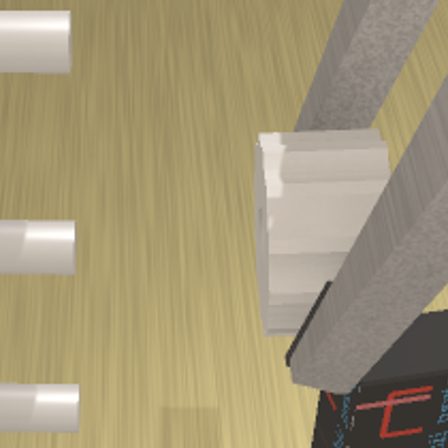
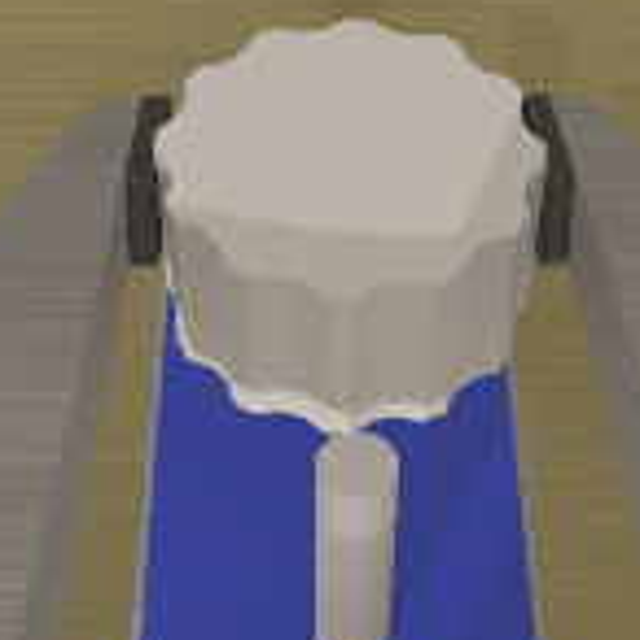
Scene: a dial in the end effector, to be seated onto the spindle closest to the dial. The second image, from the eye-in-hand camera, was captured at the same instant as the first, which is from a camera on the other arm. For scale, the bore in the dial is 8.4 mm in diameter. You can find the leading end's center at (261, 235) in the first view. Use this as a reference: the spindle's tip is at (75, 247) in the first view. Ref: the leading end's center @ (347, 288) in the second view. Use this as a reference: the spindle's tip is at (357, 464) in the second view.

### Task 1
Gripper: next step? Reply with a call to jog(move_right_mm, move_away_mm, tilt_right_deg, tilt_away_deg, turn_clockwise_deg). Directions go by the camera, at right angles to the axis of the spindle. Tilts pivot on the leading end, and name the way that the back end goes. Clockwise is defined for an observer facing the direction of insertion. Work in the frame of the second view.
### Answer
jog(1.3, 1.7, 0, 3, 0)
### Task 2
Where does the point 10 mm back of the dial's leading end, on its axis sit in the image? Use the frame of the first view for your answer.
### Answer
(329, 233)
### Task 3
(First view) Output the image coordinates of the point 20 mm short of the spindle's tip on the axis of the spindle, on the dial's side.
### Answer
(209, 249)
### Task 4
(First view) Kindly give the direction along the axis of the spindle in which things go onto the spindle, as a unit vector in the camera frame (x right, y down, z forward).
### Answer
[-1.00, -0.01, 0.03]
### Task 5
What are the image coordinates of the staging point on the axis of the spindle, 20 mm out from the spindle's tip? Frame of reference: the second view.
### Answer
(361, 332)
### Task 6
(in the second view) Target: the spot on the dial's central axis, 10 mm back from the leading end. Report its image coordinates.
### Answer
(348, 210)
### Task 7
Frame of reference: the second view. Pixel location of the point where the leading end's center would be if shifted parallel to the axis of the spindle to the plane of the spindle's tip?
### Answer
(343, 478)
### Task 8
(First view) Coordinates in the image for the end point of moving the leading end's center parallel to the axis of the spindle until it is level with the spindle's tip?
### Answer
(75, 233)
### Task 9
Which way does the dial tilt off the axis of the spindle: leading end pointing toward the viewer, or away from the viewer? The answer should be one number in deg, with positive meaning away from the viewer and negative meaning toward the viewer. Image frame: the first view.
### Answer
2.2
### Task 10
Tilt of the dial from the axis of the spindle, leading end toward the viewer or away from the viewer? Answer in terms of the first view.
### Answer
Away
